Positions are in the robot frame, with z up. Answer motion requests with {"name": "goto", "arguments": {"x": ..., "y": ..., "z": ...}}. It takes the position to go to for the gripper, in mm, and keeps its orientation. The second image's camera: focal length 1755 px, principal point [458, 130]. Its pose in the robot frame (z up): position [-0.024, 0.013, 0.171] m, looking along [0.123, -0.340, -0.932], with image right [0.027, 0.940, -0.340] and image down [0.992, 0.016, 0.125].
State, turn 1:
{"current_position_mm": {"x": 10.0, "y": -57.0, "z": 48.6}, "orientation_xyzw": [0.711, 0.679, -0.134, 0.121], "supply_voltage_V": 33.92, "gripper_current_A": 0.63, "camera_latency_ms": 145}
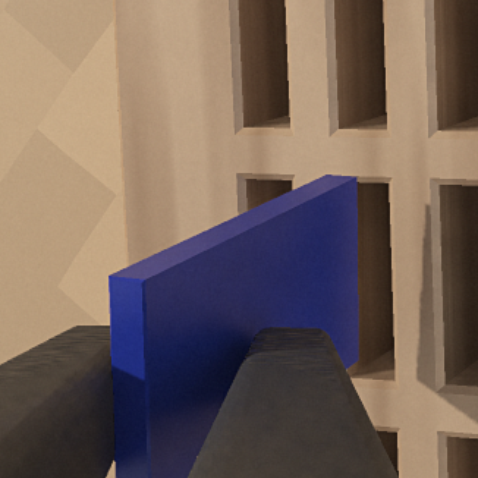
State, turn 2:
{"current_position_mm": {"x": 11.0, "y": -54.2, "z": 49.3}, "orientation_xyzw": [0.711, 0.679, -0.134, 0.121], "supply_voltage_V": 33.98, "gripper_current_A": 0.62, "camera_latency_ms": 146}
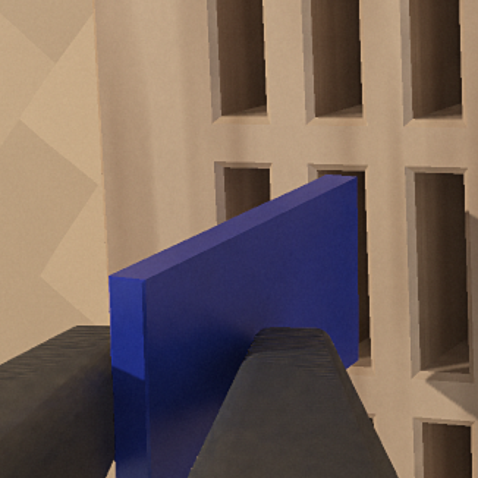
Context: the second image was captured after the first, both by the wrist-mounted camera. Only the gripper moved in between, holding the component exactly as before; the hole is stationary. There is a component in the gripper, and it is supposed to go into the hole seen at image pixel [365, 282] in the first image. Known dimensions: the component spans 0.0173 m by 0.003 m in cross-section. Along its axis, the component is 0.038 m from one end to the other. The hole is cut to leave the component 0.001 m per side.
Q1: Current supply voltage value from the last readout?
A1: 33.98 V

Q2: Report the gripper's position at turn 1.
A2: {"x": 10.0, "y": -57.0, "z": 48.6}

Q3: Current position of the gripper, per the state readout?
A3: {"x": 11.0, "y": -54.2, "z": 49.3}
